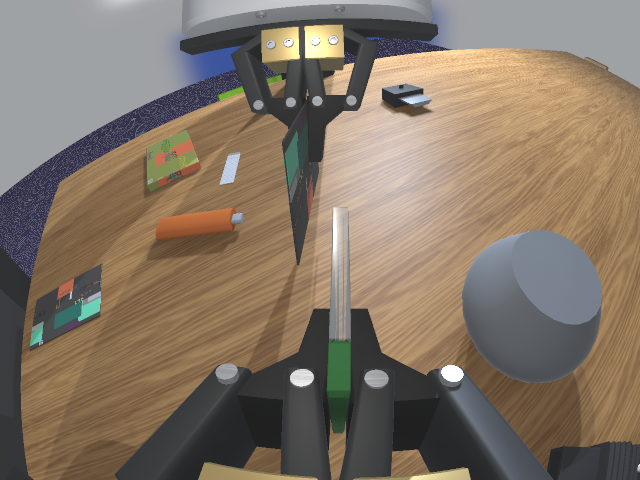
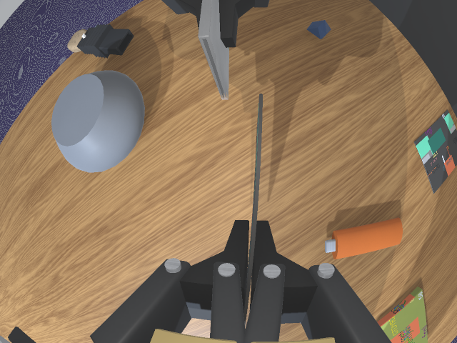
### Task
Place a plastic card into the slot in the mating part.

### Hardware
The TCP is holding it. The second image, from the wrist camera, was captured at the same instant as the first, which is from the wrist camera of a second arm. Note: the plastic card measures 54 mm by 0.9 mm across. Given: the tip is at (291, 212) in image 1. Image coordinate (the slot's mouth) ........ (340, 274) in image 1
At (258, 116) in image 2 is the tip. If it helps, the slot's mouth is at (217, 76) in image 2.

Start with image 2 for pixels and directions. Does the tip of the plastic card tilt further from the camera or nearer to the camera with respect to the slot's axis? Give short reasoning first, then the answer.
If it were straight, the plastic card would be seen about 71° from end-on
It's seen about 78° from end-on
Its back end leans 78 - 71 = 7° further from the camera, so its tip points nearer to the camera
=> Nearer
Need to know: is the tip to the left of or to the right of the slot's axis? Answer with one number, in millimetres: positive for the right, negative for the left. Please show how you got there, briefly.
Tip at (258, 116), slot at (217, 76)
Gap along the axis ≈ 22.2 mm
Pushed straight in, it lands at (257, 66)
Its miss has a component of 40.1 px to the right
Scale that way ≈ 2.35 px/mm
Offset = 40.1 / 2.35 = 17.1 mm
=> 17.1
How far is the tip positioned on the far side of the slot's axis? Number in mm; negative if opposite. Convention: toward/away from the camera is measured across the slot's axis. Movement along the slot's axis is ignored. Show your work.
Image 2: tip at (258, 116), slot at (217, 76)
Image 1: tip at (291, 212), slot at (340, 274)
Let g be the gap along the axis, d the offset away from image 2's camera, and s the offset to the right in image 2
s ≈ 17.1 mm
In image 2 it looks 14.2 mm out along the axis: 0.87 g + 0.49 d - 0.05 s = 14.2
In image 1 it looks 22.2 mm out along the axis: 0.8 g - 0.6 d - 0.05 s = 22.2
Solving: g = 22.2 mm, d = -8.8 mm
=> -8.8
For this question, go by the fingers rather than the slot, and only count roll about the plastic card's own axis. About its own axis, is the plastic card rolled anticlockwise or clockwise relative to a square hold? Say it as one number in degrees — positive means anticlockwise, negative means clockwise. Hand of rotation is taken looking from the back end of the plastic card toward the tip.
0
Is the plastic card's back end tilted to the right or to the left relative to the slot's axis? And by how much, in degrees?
Left, 2°
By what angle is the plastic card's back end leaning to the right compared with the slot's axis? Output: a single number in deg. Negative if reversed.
-2
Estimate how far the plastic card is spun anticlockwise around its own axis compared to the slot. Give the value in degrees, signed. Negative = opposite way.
0
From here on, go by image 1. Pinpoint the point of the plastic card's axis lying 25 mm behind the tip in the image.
(301, 179)
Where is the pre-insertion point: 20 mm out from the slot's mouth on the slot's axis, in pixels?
(340, 231)
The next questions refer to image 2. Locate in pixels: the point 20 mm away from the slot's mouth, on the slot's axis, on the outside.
(215, 117)
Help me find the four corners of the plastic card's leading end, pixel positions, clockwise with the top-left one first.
(259, 95), (262, 95), (258, 127), (256, 127)
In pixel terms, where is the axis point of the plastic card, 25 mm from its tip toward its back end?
(255, 182)
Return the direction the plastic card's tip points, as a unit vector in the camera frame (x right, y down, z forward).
[0.05, -1.00, -0.07]
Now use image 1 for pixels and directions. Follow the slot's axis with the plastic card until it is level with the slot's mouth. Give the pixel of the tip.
(283, 259)
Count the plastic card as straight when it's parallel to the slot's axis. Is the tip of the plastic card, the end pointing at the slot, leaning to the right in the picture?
No
